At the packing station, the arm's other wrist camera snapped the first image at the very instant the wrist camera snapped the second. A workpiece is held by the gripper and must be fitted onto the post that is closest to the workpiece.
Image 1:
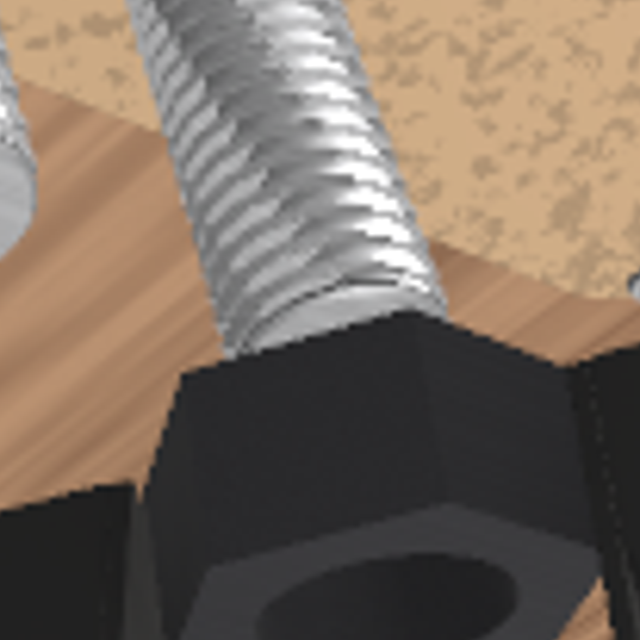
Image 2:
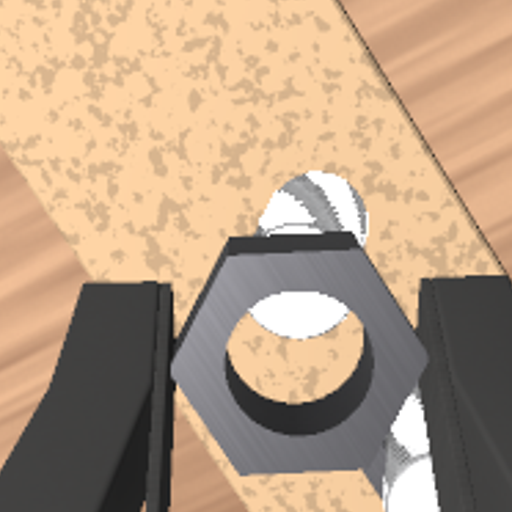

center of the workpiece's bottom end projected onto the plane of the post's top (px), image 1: x=322, y=326
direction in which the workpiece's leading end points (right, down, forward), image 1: [-0.15, -0.87, 0.47]
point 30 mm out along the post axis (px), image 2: x=275, y=349
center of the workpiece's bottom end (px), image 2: x=295, y=336
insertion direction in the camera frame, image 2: [0.10, -0.25, 0.96]
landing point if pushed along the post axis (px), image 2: x=300, y=318
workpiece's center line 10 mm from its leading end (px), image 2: x=298, y=356
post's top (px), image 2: x=297, y=282
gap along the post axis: 8.3 mm
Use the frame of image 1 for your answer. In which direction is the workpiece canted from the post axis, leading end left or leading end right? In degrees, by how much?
6.3° right
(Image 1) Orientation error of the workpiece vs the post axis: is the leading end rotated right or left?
right
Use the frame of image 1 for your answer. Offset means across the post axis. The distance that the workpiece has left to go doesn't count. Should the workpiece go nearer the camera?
No
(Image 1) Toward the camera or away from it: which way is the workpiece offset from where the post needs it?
Toward
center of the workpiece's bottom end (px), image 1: x=353, y=427
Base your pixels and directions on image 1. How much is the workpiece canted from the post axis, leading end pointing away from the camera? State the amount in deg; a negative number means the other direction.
-3.3
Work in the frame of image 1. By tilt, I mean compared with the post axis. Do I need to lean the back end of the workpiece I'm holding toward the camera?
Yes.
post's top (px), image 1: x=345, y=360
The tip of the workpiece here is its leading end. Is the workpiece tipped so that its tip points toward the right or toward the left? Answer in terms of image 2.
Its tip points toward the left.
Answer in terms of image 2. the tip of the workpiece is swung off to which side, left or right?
left
